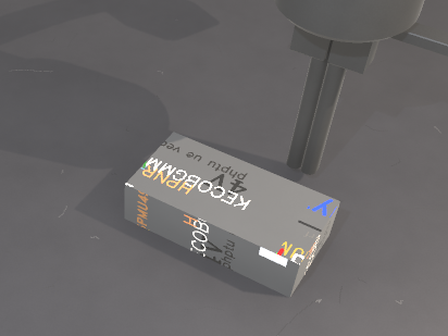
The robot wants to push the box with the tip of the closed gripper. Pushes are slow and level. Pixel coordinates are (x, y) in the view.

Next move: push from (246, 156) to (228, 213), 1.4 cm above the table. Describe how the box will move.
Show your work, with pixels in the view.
In the view, it goes mostly down.
The center of mass is at (228, 210).
The push's line passes through the center of mass.
Pushing down, through the center of mass, slides it with almost no turn.
Answer: It slides along with almost no turn.
